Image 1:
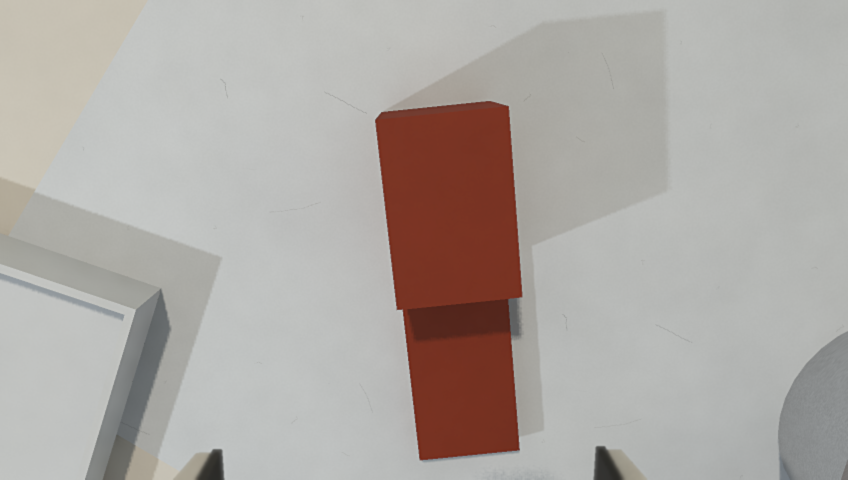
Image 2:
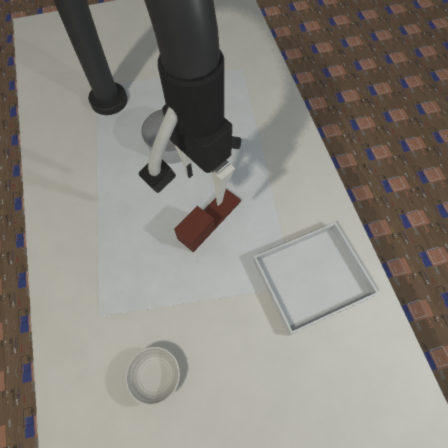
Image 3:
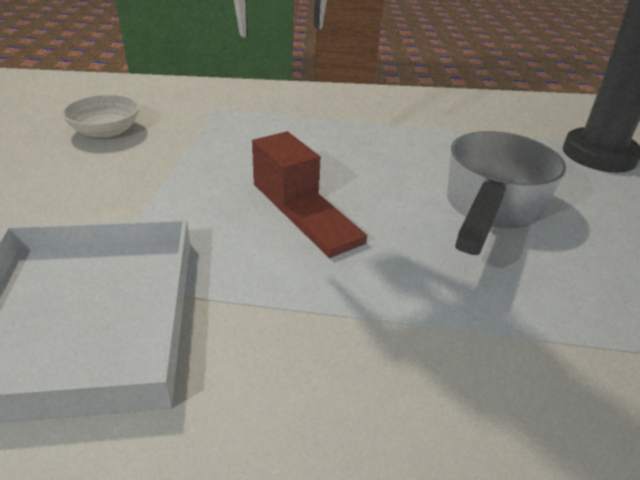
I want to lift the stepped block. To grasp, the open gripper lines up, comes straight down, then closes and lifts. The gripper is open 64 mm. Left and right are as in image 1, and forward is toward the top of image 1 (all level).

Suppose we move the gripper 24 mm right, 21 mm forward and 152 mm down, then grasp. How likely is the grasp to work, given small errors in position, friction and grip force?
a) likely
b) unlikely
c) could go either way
c

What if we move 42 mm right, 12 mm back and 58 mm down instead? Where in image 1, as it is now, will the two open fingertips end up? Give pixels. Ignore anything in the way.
(448, 390) and (695, 388)
